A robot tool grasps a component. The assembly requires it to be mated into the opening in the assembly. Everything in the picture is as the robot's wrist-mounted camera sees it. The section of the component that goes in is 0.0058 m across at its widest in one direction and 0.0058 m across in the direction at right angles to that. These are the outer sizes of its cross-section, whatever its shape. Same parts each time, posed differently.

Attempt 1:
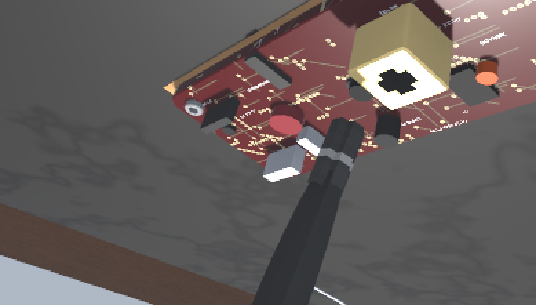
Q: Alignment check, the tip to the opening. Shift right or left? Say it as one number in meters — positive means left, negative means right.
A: -0.0068
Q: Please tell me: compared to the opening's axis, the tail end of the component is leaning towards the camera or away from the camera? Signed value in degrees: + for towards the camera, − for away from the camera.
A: -11
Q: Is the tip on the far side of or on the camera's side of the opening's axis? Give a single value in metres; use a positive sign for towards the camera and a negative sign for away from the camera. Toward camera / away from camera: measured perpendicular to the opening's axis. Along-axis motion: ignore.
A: -0.0063
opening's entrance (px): (397, 81)

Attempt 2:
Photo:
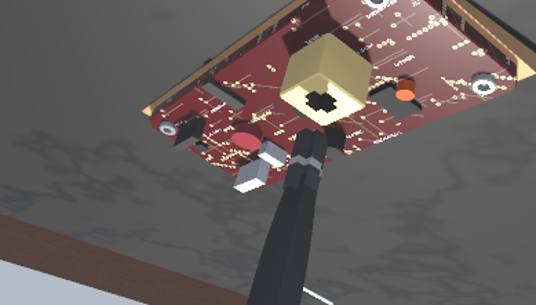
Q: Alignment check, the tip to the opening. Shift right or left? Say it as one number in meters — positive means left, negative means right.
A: 0.0000
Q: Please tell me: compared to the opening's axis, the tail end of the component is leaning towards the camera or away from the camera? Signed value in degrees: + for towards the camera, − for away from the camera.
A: 0
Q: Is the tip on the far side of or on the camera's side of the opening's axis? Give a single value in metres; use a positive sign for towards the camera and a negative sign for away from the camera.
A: 0.0000
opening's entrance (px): (321, 102)

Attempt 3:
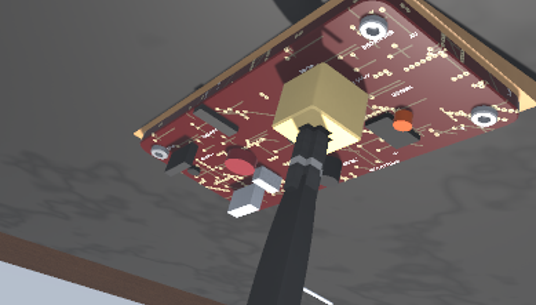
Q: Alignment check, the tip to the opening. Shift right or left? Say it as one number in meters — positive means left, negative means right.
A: -0.0002
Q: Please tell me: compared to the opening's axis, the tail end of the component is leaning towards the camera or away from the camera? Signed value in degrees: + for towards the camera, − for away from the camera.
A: 0
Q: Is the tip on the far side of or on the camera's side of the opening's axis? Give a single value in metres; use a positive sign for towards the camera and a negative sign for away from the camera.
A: 0.0000
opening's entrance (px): (315, 134)
